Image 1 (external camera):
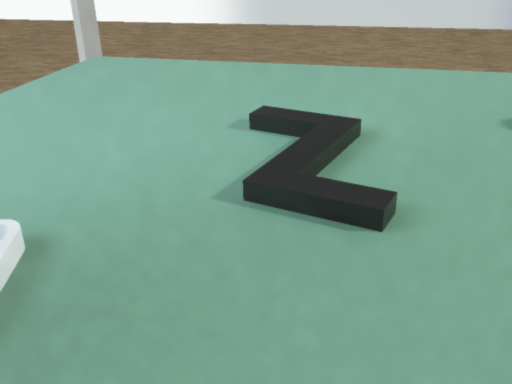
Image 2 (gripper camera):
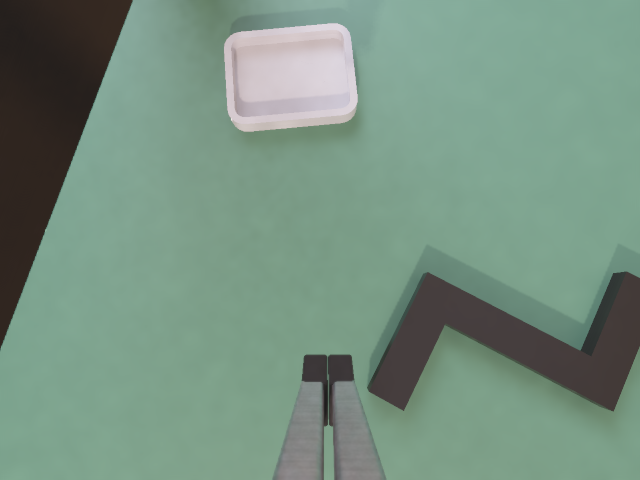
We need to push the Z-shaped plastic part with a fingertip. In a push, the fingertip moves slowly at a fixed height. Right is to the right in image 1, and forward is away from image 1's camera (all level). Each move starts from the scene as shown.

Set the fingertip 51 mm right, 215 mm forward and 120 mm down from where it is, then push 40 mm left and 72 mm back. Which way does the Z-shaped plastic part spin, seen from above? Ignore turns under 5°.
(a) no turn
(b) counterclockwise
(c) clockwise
a

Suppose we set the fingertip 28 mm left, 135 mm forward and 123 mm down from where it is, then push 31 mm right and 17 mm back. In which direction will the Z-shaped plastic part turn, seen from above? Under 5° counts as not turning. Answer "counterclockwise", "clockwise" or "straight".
straight

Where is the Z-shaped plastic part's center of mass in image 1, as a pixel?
(309, 154)

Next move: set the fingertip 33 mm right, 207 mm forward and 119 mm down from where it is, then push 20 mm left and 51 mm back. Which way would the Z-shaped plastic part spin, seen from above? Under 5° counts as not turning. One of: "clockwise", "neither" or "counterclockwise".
neither

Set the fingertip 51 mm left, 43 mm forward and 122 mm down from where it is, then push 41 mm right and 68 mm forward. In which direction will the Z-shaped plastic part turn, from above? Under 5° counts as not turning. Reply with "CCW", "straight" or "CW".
straight

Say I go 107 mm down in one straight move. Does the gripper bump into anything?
No.

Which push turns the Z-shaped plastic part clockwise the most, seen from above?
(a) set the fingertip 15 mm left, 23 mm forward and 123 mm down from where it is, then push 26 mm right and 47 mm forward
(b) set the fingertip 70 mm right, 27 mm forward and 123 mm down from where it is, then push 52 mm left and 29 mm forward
(b)
